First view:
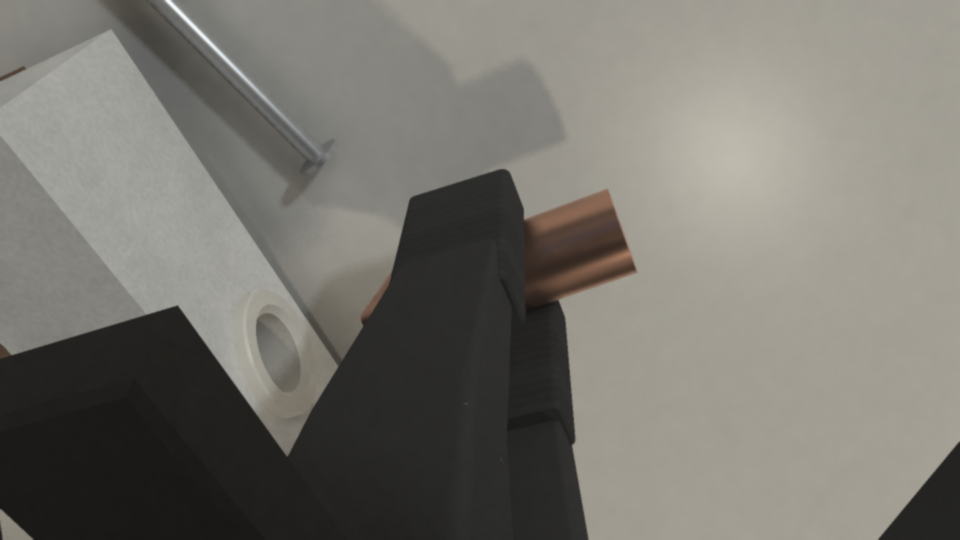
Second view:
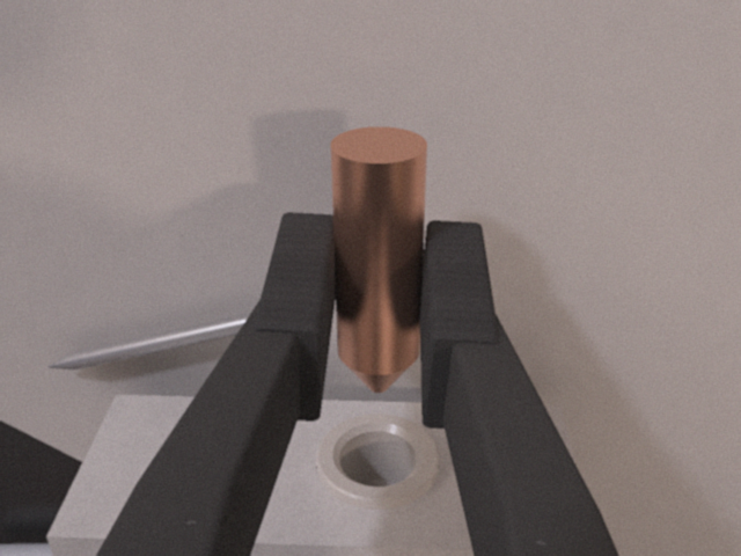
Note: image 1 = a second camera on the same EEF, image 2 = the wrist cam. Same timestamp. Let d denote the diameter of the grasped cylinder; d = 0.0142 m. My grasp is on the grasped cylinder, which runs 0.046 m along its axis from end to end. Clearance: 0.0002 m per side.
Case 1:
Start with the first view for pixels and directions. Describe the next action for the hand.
It's lined up and straight, so push it straight in.
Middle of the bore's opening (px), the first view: (284, 350)
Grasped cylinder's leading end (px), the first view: (365, 322)
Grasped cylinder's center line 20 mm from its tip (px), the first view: (472, 283)
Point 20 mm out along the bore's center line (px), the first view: (386, 314)
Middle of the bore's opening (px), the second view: (377, 453)
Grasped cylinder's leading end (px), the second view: (378, 387)
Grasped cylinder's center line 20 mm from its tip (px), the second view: (378, 292)
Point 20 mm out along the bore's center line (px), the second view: (378, 368)
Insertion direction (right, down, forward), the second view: [0.00, 0.85, 0.52]
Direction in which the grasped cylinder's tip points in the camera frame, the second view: [0.00, 0.85, 0.52]
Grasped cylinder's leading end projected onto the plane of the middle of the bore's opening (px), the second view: (377, 453)
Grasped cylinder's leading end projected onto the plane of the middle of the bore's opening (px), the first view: (284, 350)
